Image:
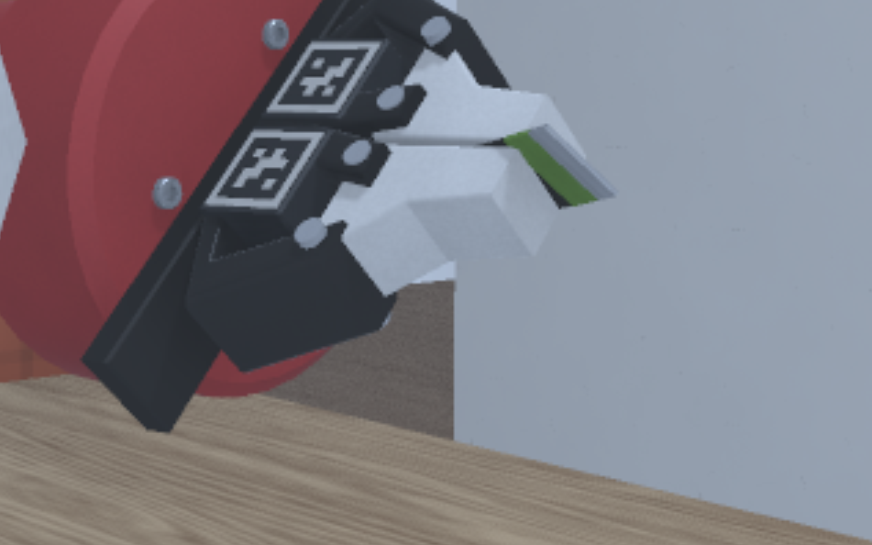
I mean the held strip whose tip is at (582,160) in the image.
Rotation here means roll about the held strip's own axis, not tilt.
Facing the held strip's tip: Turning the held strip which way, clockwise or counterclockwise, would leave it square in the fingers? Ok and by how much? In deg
0°
